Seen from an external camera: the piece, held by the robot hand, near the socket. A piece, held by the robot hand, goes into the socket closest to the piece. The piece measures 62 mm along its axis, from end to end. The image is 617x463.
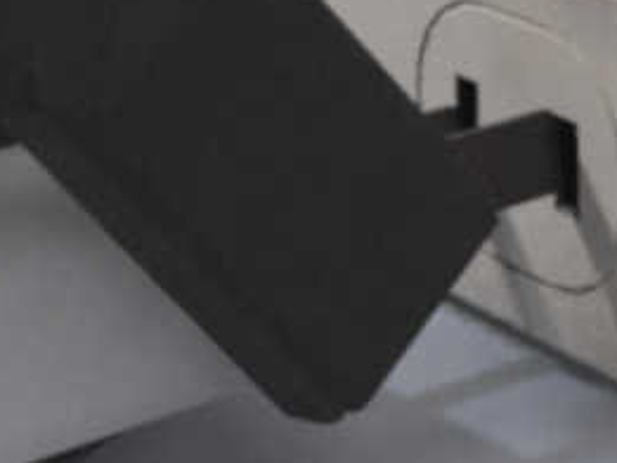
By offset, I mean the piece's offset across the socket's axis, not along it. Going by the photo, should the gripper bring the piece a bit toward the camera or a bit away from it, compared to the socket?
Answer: A bit toward the camera, 1 mm.
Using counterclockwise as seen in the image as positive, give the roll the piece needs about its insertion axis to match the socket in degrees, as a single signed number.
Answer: -14
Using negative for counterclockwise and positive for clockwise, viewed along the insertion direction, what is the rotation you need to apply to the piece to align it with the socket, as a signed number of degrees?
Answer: +14°
